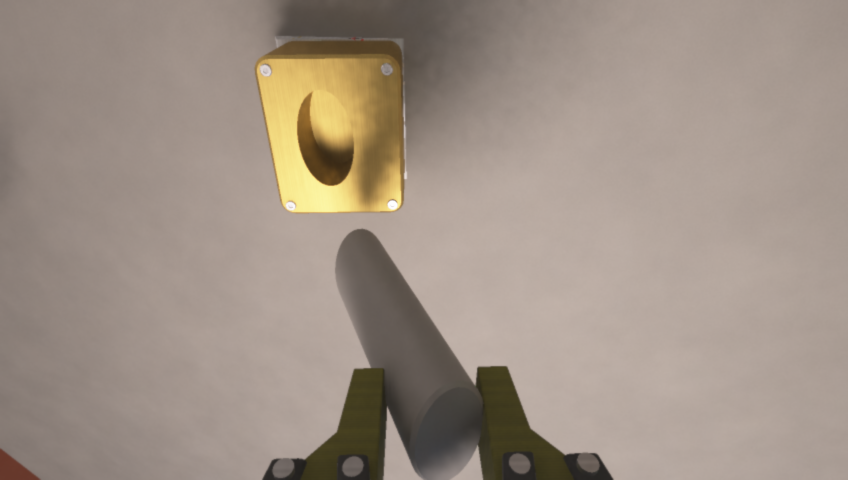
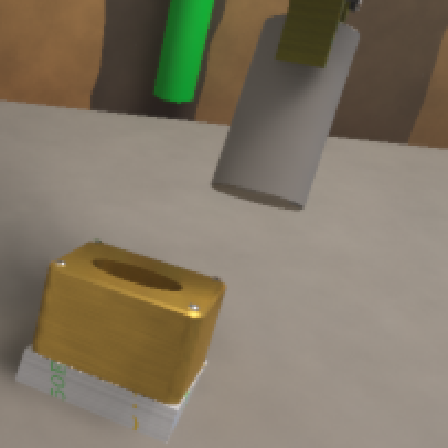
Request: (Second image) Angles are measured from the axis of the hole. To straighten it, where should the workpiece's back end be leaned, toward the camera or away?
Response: It should be leaned toward the camera.
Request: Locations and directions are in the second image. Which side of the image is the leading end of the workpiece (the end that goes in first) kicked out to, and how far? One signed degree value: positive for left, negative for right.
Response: 3°
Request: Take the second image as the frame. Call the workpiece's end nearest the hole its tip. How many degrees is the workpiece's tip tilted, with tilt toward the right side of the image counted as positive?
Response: -3°
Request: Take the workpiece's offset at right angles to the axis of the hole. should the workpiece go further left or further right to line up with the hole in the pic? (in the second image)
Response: further left
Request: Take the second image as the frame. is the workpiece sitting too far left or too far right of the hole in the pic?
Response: too far right
